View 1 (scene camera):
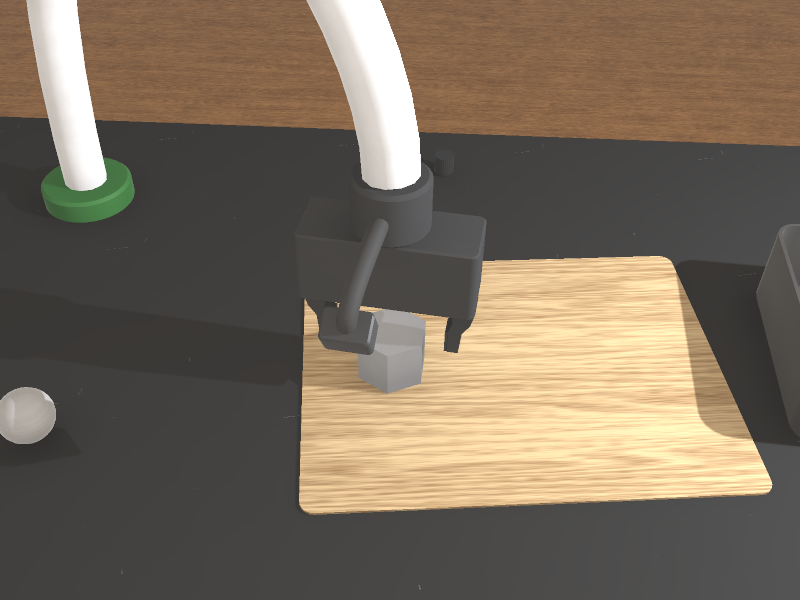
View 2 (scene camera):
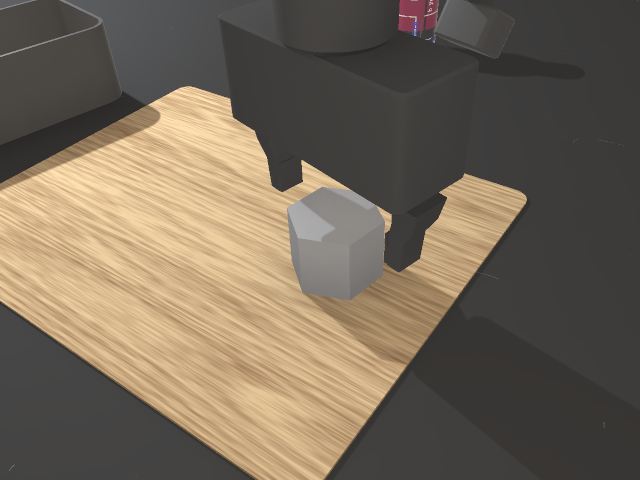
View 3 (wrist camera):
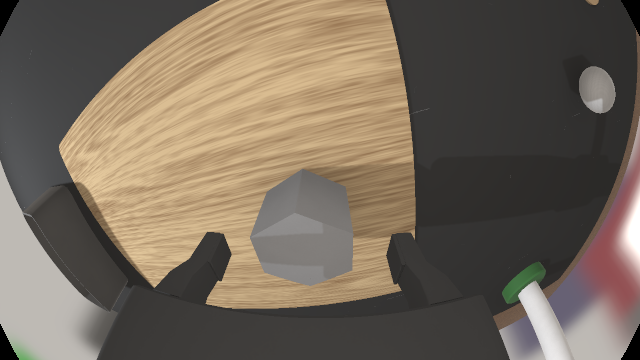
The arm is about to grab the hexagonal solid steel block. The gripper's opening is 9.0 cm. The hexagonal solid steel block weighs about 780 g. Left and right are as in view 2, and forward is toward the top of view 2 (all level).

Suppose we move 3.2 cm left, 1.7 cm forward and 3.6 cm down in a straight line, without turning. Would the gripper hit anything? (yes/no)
yes
